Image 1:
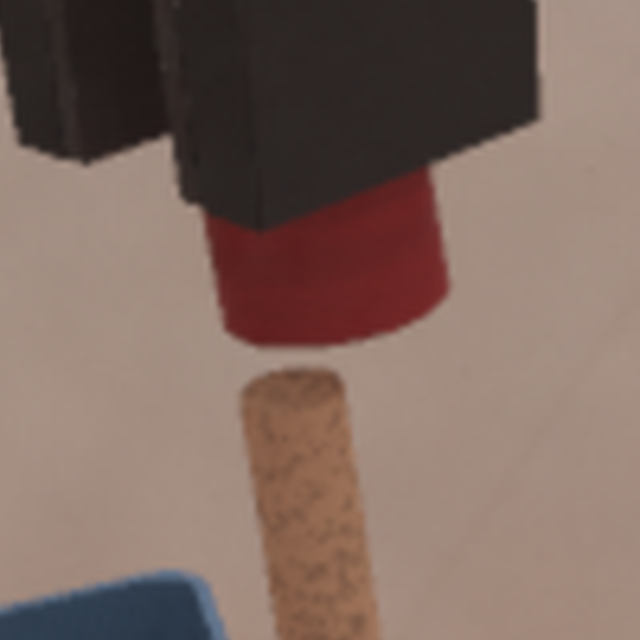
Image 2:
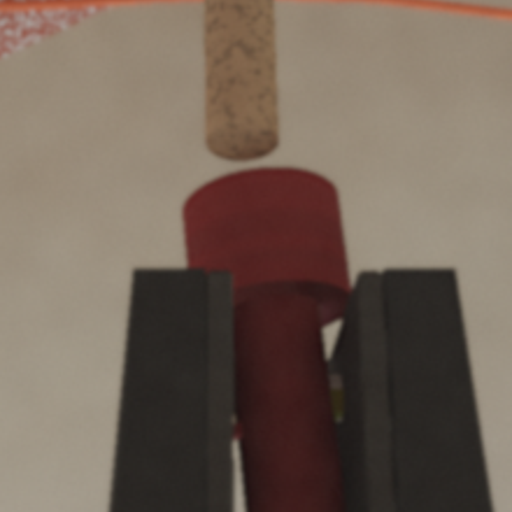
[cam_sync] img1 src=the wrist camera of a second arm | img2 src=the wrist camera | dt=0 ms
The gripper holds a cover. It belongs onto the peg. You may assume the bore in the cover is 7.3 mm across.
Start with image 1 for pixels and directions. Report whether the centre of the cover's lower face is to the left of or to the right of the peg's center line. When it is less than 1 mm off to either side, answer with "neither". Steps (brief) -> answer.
Leading end at [337, 307], peg at [291, 390]
Gap along the axis ≈ 3.0 mm
Pushed straight on, it lands at [343, 349]
Its miss has a component of 57.9 px to the right
Scale that way ≈ 15.67 px/mm
Offset = 57.9 / 15.67 = 3.7 mm
Answer: Right

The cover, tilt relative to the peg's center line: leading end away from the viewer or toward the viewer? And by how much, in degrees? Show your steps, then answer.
Leading end at [337, 307]
10 mm back along its center line: [310, 160]
If it were straight, that would be at [315, 163]
The difference has a component of 4.3 px away from the viewer
At about 5.55 px/mm, that's 4.3 / 5.55 = 0.8 mm
Its rear end leans asin(0.8 / 10) = 5° that way, so its leading end points toward the viewer
Answer: 5 degrees toward

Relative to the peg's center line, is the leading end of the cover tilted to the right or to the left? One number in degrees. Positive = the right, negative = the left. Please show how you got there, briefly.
Leading end at [337, 307]
10 mm back along its center line: [310, 160]
If it were straight, that would be at [315, 163]
The difference has a component of 4.4 px to the left
At about 15.77 px/mm, that's 4.4 / 15.77 = 0.3 mm
Its rear end leans asin(0.3 / 10) = 2° that way, so its leading end points to the right
Answer: +2

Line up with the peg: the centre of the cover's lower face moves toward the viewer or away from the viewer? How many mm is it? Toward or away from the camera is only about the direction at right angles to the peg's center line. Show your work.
Image 1: leading end at [337, 307], peg at [291, 390]
Image 2: leading end at [259, 202], peg at [242, 142]
Let g be the gap along the axis, d the offset away from image 1's camera, and s the offset to the right in image 1
s ≈ 3.7 mm
In image 1 it looks 4.8 mm out along the axis: 0.9 g + 0.43 d - 0.01 s = 4.8
In image 2 it looks 1.5 mm across the axis (right is positive): 0.79 d - 0.62 s = 1.5
Solving: g = 3.1 mm, d = 4.8 mm
Answer: 4.8 mm toward
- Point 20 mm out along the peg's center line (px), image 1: [244, 93]
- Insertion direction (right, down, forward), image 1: [0.14, 0.95, 0.29]
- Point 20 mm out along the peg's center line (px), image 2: [247, 350]
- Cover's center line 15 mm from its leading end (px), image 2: [277, 352]
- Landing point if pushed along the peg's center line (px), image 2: [258, 174]

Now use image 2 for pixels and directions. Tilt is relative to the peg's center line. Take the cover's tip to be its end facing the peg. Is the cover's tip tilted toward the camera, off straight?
Yes.

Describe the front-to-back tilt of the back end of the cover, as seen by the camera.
Leaning away from the camera
